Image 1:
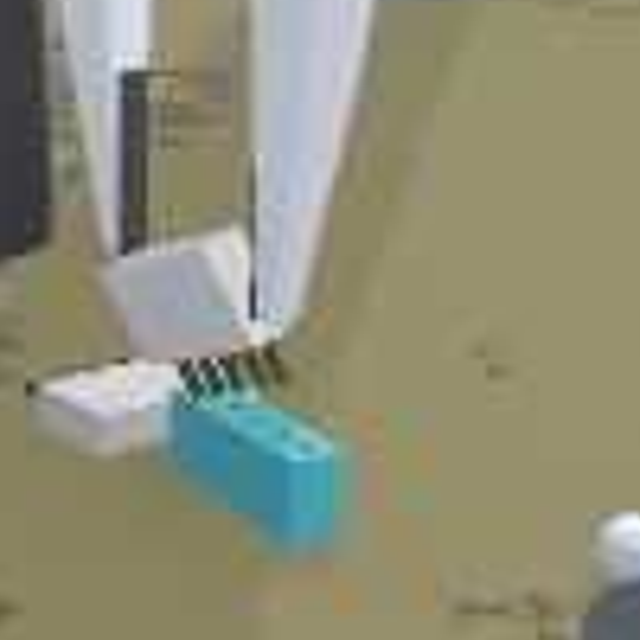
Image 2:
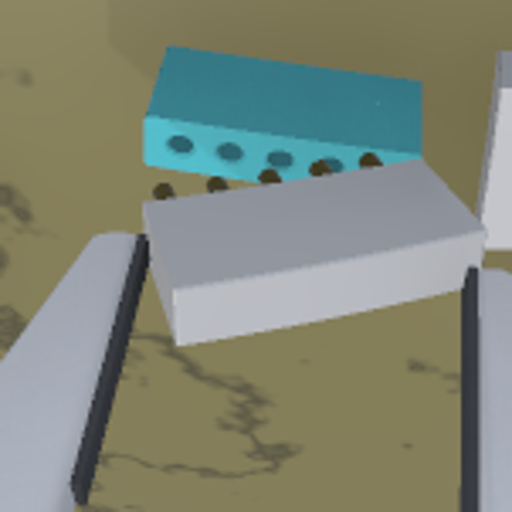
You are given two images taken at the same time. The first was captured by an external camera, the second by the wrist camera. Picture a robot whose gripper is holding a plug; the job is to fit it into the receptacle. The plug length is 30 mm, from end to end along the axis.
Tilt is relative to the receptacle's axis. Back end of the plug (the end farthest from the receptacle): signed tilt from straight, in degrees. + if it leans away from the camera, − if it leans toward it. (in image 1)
8°
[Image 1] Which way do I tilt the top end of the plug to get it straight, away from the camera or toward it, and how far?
Toward the camera, 8 degrees
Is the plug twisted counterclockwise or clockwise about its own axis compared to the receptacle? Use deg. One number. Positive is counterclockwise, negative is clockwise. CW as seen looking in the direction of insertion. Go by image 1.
4
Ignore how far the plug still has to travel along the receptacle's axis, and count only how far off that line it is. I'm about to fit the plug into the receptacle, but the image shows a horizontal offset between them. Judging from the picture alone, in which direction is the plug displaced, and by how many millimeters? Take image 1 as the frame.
Left, 2.7 mm.
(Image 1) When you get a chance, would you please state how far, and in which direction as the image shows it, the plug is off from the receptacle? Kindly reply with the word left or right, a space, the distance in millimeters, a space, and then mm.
left 2.7 mm
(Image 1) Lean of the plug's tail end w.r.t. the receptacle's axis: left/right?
left
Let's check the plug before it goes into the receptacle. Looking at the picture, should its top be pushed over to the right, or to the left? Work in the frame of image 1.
Right
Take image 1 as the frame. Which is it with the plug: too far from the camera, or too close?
Too close to the camera, 3.3 mm.
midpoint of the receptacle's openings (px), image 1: (255, 419)
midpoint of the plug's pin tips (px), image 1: (241, 389)
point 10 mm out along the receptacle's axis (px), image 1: (256, 369)
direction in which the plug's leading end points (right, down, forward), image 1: [0.47, 0.88, 0.00]
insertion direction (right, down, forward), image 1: [0.03, 0.97, 0.24]
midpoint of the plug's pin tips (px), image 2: (268, 177)
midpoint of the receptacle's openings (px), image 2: (280, 161)
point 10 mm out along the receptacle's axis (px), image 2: (272, 209)
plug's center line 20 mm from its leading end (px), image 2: (311, 248)
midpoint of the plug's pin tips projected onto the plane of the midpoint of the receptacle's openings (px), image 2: (273, 143)
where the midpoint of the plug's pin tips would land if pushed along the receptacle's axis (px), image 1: (241, 424)
